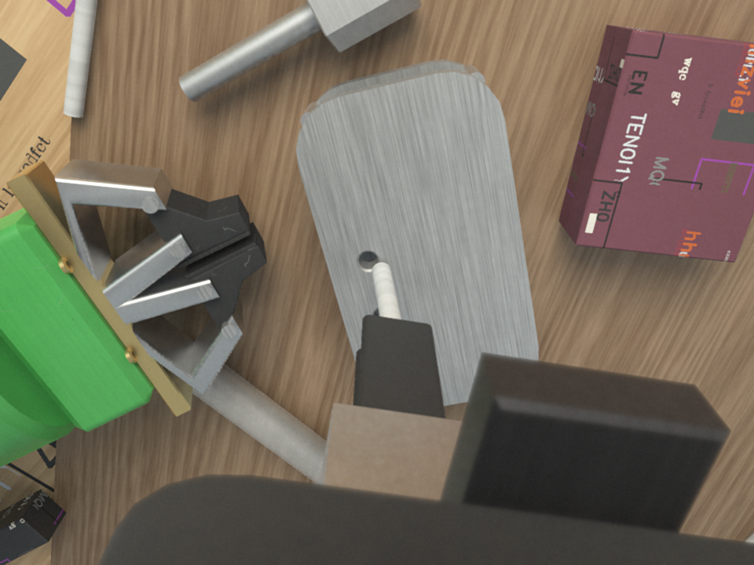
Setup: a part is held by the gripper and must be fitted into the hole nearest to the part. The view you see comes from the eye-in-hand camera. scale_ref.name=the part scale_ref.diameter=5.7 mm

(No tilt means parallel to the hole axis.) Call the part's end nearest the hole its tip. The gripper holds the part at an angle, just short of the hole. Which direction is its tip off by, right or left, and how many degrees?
Left, 7 degrees
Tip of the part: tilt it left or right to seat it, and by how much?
Right by 7°
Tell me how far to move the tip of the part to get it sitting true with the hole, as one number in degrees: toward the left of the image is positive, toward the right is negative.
-7°
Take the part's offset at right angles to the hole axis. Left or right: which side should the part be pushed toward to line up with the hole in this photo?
left
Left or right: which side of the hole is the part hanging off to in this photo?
right
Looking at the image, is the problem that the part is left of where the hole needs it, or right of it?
It's right of it.
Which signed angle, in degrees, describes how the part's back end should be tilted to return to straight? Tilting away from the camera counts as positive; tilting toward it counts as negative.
-6°
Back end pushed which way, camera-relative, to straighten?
Toward the camera.
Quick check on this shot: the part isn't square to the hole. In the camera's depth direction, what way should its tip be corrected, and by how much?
Away from the camera, 6°
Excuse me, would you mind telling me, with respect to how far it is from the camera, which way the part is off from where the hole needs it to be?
Too far from the camera
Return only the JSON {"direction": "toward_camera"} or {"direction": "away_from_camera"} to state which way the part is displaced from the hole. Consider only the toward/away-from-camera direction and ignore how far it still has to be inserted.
{"direction": "away_from_camera"}
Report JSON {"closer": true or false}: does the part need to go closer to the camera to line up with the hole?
{"closer": true}
